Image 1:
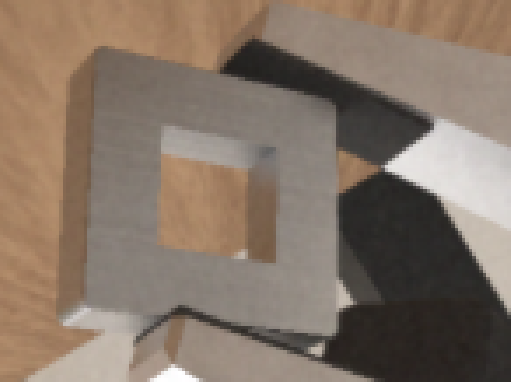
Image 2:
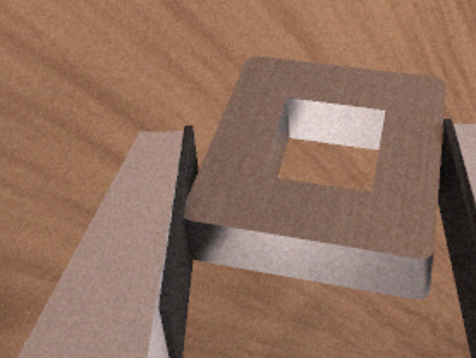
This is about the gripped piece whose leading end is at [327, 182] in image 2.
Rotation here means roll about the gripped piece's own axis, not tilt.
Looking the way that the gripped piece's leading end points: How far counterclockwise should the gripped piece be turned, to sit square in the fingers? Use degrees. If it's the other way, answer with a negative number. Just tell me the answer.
14.0
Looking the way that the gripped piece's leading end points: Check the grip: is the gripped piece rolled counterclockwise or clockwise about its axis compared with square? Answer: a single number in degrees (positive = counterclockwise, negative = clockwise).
-14.0
